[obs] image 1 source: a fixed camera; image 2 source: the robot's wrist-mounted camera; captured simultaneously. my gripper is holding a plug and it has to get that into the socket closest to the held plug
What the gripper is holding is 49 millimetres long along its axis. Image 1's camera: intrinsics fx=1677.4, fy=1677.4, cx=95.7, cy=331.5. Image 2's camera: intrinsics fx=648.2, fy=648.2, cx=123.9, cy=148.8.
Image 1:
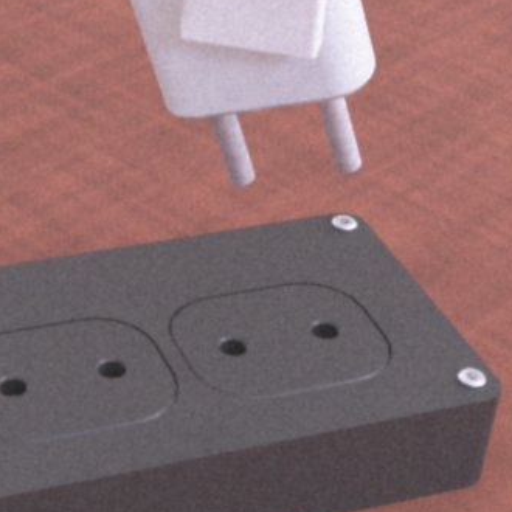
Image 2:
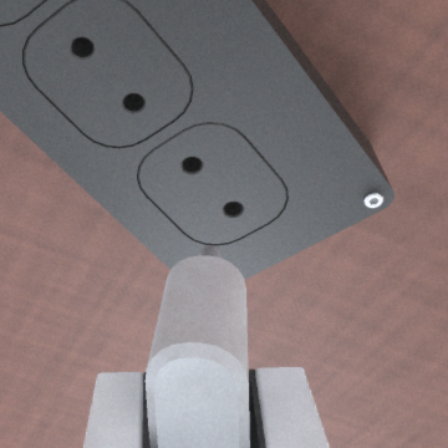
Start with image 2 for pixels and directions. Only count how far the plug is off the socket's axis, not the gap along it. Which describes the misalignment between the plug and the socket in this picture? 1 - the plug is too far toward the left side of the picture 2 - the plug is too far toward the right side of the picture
1
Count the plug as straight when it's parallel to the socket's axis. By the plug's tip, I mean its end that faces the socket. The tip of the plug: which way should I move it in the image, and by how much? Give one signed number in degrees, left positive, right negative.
5°
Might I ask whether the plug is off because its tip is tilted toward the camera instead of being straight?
No
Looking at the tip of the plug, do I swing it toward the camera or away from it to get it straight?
Toward
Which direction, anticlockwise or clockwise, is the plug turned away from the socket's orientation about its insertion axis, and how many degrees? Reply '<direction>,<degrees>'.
clockwise,34
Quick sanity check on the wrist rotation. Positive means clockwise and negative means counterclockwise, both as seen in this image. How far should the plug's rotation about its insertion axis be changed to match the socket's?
-34°
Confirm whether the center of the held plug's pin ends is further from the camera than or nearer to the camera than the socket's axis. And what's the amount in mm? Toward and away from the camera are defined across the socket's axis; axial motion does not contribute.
Nearer, 1.0 mm
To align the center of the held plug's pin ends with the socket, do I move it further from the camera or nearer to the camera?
Further
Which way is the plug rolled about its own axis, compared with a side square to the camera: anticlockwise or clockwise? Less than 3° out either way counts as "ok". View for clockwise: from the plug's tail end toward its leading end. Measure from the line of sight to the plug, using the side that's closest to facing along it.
Anticlockwise
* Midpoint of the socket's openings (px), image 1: [279, 337]
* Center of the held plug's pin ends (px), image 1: [295, 174]
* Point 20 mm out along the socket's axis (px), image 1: [291, 250]
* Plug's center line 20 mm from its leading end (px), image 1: [267, 77]
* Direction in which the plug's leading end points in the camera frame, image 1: [0.31, 0.75, 0.58]
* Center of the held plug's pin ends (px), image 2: [211, 293]
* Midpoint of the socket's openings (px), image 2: [213, 188]
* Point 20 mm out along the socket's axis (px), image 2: [219, 239]
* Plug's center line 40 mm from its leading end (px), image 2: [201, 414]
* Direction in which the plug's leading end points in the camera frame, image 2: [0.17, -0.27, 0.95]
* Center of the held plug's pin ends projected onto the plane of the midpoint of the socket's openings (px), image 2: [201, 186]
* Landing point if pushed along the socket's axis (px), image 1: [272, 346]
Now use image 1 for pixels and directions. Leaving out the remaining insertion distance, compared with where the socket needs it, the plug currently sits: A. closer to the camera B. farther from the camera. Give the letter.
A
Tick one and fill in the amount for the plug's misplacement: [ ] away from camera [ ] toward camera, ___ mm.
Toward camera, 3.0 mm
